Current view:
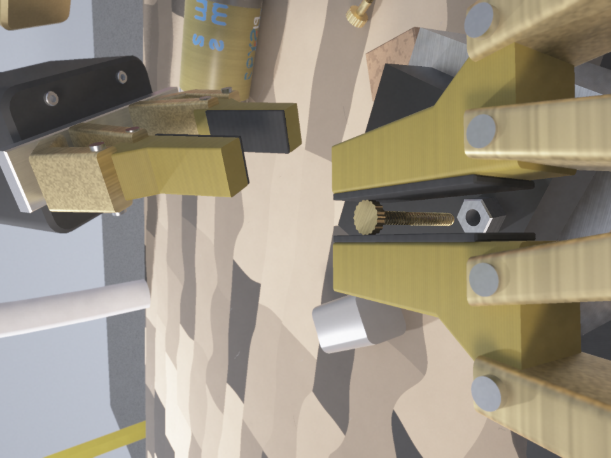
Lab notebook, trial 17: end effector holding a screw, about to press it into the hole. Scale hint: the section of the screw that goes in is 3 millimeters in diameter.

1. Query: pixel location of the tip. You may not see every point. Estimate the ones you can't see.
(449, 219)

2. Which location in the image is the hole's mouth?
(472, 217)

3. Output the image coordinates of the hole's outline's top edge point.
(471, 209)

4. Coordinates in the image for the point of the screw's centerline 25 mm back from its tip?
(367, 217)

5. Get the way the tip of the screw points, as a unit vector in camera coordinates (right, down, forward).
[0.82, 0.00, 0.57]

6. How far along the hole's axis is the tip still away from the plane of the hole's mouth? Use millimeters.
12.0 mm

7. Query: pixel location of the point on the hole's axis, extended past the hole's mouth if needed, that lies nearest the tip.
(441, 223)

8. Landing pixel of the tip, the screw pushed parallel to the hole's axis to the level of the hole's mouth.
(481, 213)

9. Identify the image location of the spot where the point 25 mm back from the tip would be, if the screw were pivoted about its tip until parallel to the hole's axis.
(369, 234)

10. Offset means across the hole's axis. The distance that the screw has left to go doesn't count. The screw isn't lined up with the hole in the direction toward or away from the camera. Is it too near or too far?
Too near

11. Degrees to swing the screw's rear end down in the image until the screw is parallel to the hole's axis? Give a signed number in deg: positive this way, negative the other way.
+8

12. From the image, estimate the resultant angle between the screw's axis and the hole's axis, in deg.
8°

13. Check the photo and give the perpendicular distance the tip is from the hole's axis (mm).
2.6 mm
